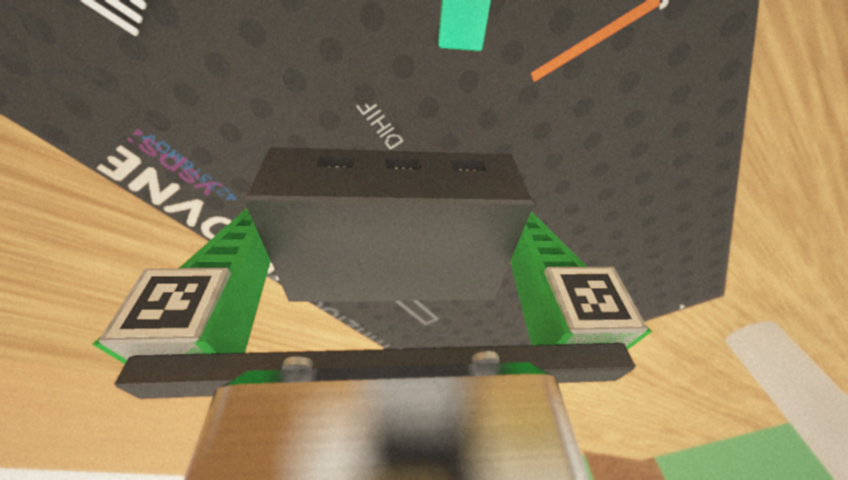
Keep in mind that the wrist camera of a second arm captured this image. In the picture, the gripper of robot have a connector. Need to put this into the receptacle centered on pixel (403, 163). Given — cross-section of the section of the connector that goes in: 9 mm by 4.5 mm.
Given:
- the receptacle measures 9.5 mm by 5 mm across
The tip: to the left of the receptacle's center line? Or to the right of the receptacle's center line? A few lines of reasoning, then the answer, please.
Tip at (459, 46), receptacle at (403, 163)
Gap along the axis ≈ 29.0 mm
Pushed straight in, it lands at (444, 162)
Its miss has a component of 40.3 px to the right
Scale that way ≈ 3.62 px/mm
Offset = 40.3 / 3.62 = 11.1 mm
=> Right
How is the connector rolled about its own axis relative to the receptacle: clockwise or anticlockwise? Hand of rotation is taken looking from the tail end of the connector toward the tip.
Clockwise
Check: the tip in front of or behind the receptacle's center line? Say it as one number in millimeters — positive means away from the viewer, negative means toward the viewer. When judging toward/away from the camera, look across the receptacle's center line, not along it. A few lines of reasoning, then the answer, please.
Tip at (459, 46), receptacle at (403, 163)
Gap along the axis ≈ 29.0 mm
Pushed straight in, it lands at (444, 162)
Its miss has a component of 4.5 px away from the viewer
Scale that way ≈ 2.05 px/mm
Offset = 4.5 / 2.05 = 2.2 mm
=> 2.2
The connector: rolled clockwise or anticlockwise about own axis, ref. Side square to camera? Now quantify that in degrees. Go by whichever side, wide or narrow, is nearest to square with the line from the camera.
6° anticlockwise
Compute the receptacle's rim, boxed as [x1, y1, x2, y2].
[385, 158, 421, 169]
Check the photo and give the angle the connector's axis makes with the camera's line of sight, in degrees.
75
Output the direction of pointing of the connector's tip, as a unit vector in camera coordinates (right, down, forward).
[-0.06, 0.68, 0.73]
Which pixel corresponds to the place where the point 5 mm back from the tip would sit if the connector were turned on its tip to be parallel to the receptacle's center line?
(463, 18)
